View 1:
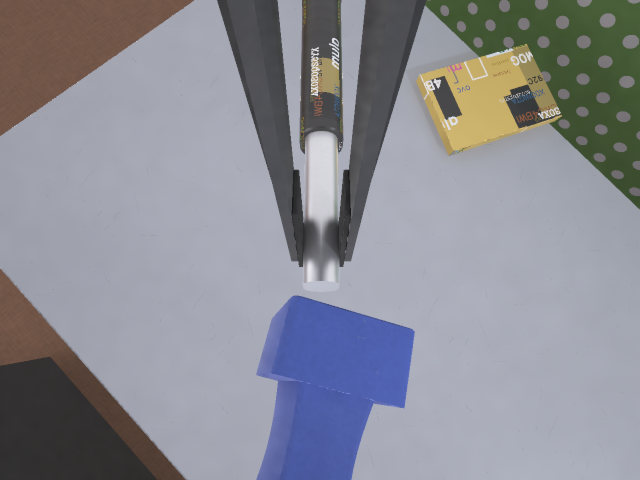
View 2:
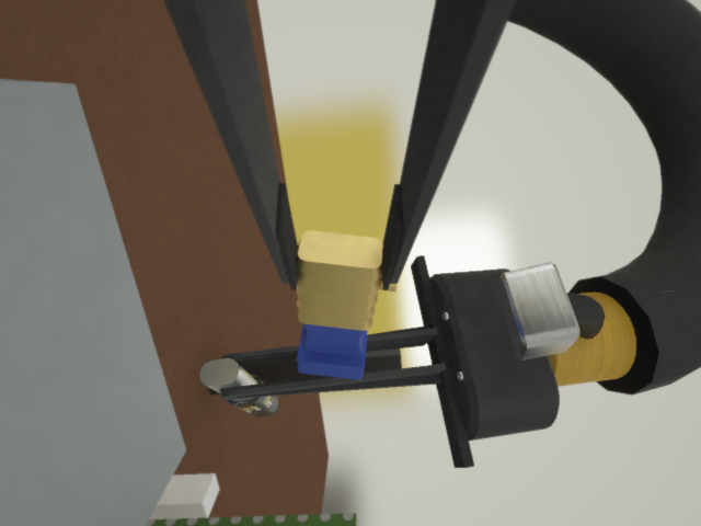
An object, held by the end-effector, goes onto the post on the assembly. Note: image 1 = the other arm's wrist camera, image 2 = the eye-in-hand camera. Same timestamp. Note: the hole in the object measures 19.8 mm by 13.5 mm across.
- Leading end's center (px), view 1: [334, 323]
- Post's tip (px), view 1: [321, 286]
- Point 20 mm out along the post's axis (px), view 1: [321, 342]
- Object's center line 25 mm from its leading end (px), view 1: [304, 456]
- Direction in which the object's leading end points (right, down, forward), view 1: [0.23, -0.90, 0.38]
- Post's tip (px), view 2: [219, 372]
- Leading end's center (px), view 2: [332, 353]
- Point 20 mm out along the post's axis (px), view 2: [208, 364]
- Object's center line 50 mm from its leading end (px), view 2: [337, 294]
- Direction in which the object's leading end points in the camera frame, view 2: [-0.07, 0.62, 0.78]
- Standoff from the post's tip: 19.7 mm
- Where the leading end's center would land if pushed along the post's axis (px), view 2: [333, 362]
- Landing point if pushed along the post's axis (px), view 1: [333, 234]
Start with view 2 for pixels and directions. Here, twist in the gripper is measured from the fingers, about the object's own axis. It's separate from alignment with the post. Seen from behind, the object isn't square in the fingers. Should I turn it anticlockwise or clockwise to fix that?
anticlockwise
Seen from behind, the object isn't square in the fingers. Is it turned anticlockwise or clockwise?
clockwise
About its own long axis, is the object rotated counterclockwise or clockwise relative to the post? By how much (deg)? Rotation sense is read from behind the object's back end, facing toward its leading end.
Clockwise, 14°
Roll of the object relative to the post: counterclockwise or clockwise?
Clockwise
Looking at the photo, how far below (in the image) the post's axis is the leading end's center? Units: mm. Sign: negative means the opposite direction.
-5.5
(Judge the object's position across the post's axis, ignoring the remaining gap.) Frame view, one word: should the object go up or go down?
down
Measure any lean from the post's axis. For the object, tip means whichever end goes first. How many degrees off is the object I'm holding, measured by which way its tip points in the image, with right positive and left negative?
-3°
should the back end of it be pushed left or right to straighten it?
left
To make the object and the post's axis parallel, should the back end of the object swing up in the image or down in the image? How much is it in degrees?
Down, 14°
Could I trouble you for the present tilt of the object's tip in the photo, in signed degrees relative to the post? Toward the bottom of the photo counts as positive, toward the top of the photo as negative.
+14°
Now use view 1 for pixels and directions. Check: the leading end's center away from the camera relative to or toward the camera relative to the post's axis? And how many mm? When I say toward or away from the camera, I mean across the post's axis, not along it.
Toward, 58.1 mm
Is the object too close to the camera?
Yes.
